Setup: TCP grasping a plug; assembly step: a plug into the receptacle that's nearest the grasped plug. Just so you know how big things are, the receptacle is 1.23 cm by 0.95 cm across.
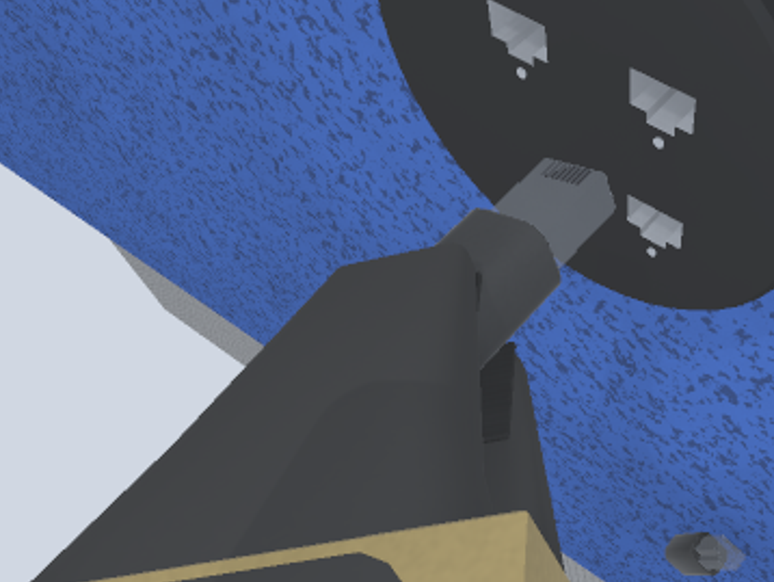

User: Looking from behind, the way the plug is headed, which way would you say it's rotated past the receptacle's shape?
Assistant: Counterclockwise.
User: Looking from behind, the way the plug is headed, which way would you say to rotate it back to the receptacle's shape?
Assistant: Clockwise.
